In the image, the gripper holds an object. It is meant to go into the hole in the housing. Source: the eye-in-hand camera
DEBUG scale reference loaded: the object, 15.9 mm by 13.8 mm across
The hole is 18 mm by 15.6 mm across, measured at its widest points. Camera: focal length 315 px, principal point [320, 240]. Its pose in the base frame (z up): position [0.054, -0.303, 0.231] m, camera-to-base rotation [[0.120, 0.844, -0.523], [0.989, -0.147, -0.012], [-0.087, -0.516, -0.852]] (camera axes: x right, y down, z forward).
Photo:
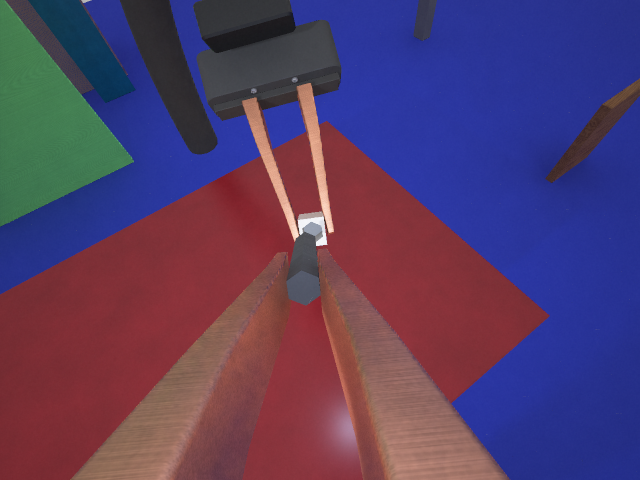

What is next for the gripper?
Move the object 5 mm right and 1 mm up in the image. Then slide it straight in.

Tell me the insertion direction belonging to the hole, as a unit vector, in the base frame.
[-0.71, 0.00, -0.71]

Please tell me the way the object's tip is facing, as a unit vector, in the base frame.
[-0.69, -0.01, -0.73]

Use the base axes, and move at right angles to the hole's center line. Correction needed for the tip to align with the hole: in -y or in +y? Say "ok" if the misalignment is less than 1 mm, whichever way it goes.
+y
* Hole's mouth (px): [312, 232]
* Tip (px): [306, 242]
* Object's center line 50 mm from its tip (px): [305, 261]
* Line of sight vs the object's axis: 12 deg
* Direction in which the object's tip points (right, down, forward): [-0.03, -0.20, 0.98]

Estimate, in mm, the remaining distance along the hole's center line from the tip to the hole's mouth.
Hard to tell from nearly end-on: roughly 7 to 33 mm. A side view would help.
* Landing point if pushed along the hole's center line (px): [306, 234]
